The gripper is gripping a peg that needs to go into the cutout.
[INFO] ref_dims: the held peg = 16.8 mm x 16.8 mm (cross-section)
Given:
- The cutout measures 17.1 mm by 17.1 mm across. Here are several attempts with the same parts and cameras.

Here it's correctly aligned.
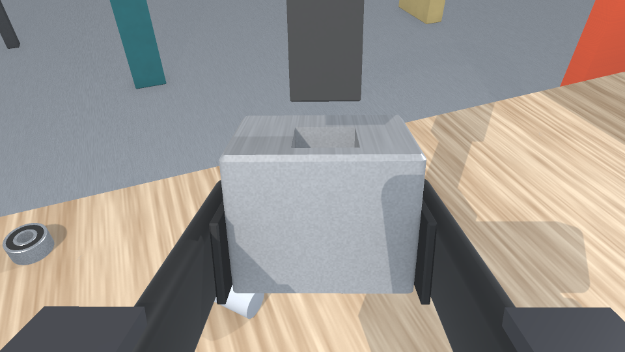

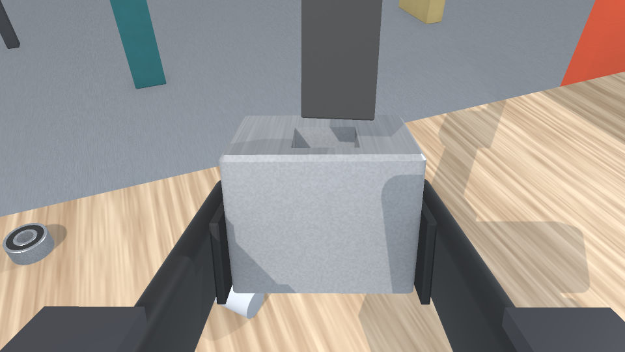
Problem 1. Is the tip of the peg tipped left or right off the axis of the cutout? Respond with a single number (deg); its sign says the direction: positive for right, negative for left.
-1
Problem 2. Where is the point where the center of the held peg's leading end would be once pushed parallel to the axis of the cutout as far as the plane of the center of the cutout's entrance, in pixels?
(338, 142)
